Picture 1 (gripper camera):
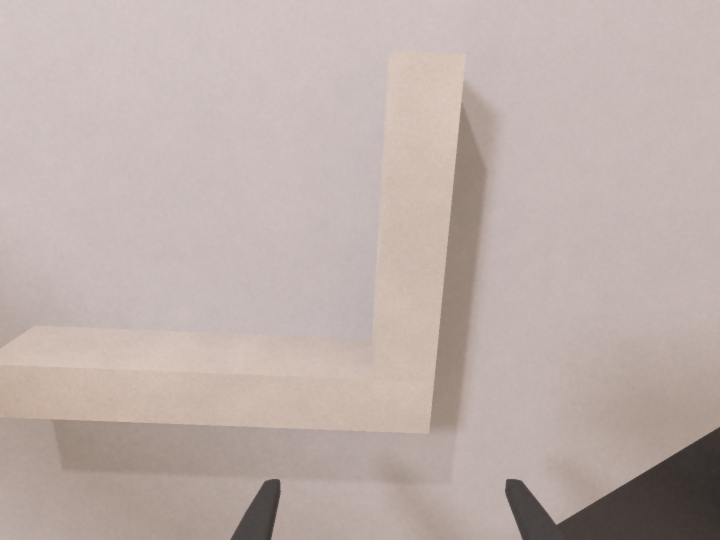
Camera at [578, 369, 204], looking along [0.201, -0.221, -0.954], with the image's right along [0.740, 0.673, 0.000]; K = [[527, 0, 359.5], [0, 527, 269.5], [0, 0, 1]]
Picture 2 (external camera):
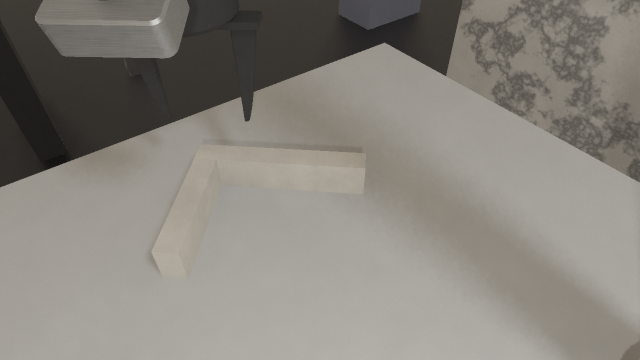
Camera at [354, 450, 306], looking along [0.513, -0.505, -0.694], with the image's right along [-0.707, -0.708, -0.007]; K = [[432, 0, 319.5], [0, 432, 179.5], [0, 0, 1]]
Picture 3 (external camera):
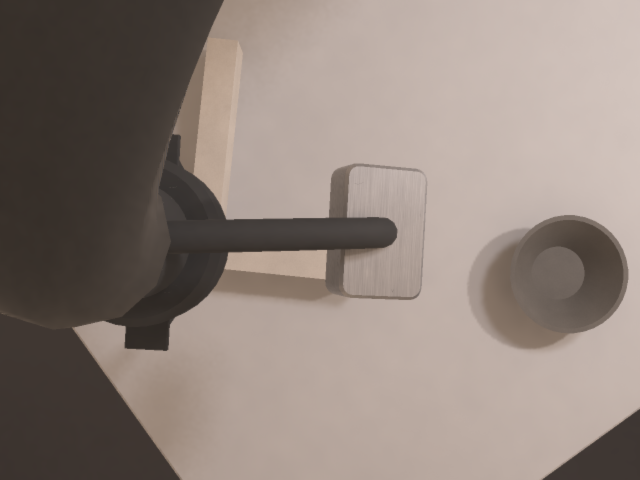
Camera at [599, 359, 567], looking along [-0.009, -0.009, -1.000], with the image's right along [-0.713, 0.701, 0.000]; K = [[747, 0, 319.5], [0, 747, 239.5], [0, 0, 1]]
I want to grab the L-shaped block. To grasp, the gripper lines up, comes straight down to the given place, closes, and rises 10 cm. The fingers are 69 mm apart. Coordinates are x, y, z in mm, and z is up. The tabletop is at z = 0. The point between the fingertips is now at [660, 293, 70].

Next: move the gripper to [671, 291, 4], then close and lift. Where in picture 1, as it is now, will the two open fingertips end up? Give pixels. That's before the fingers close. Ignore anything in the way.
[319, 397] and [479, 397]

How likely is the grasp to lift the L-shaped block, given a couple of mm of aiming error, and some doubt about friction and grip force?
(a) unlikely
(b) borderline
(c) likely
a
